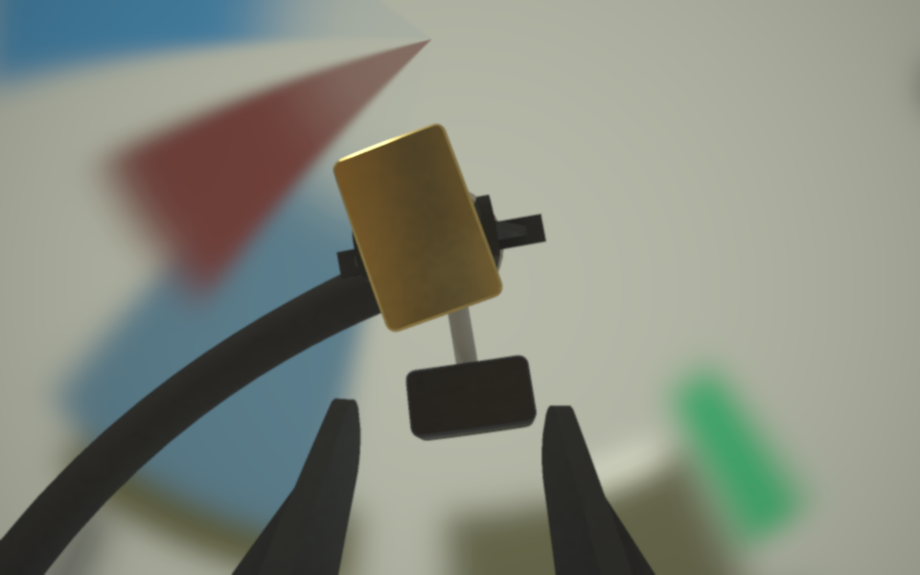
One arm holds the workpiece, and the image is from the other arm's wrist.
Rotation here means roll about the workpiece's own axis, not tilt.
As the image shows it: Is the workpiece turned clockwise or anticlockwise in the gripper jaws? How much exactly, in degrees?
Anticlockwise, 9°
